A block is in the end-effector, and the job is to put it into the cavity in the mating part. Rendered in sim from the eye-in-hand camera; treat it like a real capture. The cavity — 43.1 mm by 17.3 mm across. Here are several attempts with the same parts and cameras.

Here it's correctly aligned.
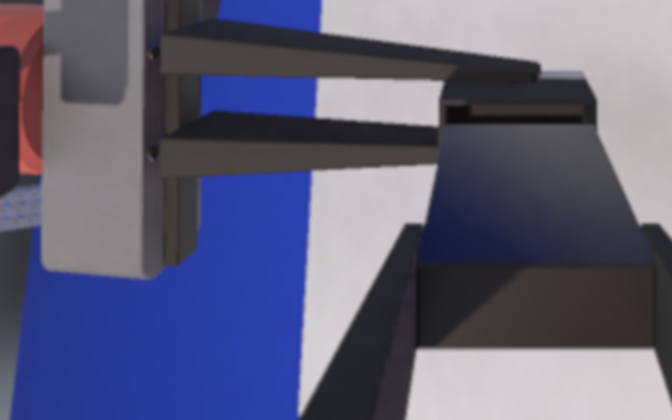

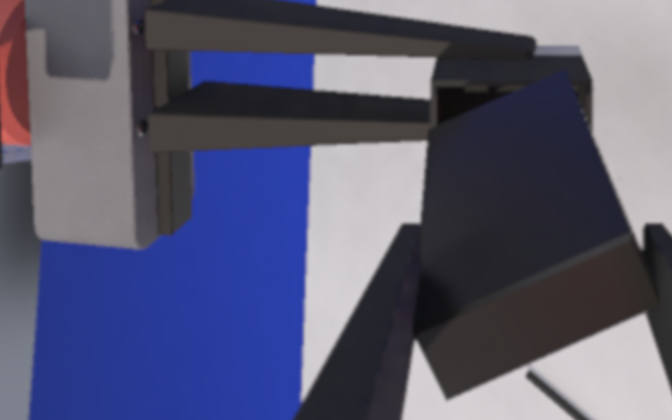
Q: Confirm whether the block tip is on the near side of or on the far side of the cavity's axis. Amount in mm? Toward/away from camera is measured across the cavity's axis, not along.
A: 2.1 mm to the near side
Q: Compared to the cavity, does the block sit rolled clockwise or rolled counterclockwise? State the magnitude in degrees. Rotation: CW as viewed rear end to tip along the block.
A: 24 degrees counterclockwise
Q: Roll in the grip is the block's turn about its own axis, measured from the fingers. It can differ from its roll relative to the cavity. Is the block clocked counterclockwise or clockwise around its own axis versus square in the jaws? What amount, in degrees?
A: 24 degrees counterclockwise
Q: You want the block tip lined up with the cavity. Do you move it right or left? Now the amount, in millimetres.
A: 1.4 mm right
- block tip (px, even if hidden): [506, 121]

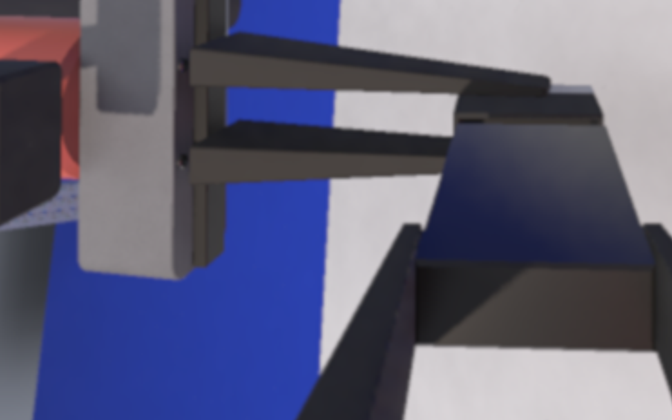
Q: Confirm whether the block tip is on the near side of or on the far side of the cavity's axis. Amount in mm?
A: 7.4 mm to the near side
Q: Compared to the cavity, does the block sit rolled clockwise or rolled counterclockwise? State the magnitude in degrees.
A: 0 degrees
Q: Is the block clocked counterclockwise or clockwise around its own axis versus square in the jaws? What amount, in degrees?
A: 0 degrees
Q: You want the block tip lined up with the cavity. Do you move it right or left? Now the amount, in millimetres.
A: 0.8 mm left
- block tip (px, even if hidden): [531, 151]

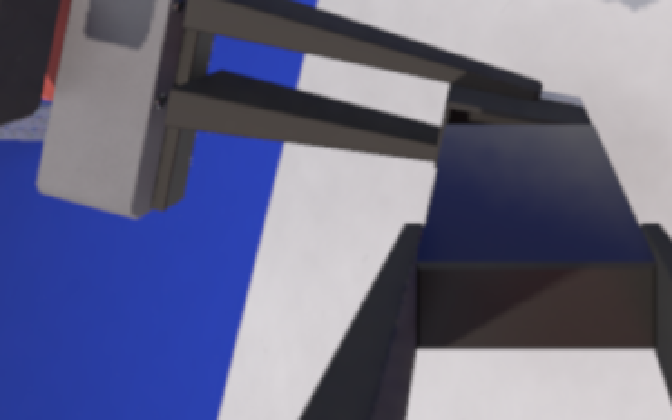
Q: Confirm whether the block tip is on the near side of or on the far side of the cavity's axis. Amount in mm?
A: 7.2 mm to the near side
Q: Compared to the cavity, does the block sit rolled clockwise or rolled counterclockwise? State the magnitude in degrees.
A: 10 degrees counterclockwise
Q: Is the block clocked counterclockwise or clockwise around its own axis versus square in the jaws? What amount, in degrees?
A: 0 degrees
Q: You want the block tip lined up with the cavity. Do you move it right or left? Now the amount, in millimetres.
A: 1.6 mm left
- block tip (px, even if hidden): [519, 150]

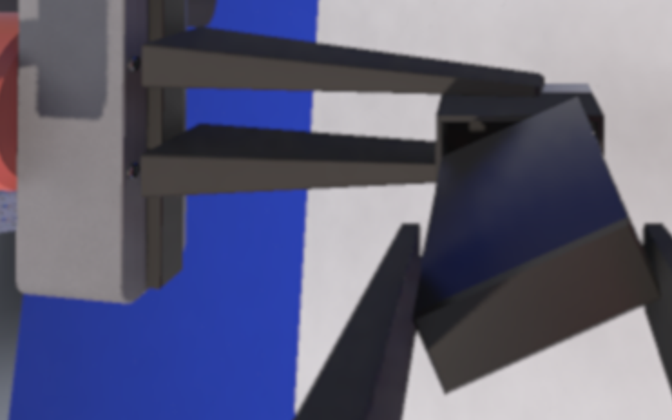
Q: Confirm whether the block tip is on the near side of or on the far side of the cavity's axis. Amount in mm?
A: 0.9 mm to the near side
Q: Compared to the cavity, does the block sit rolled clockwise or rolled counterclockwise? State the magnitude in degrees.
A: 24 degrees counterclockwise
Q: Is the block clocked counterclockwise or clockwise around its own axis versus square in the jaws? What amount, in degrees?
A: 24 degrees counterclockwise
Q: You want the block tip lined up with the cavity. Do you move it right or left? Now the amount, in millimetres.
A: 0.1 mm left
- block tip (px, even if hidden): [520, 150]

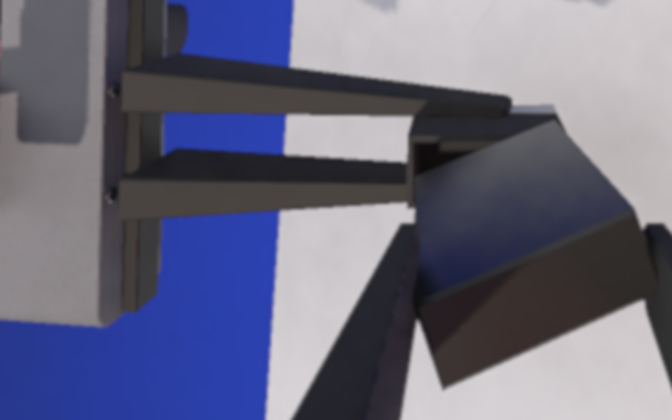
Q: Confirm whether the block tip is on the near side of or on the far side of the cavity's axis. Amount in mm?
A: 3.5 mm to the near side
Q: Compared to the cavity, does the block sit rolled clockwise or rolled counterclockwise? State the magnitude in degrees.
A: 20 degrees counterclockwise
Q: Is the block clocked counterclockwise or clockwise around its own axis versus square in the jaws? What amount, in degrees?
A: 20 degrees counterclockwise
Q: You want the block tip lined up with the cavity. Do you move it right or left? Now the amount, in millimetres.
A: 1.9 mm left
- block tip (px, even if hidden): [494, 173]
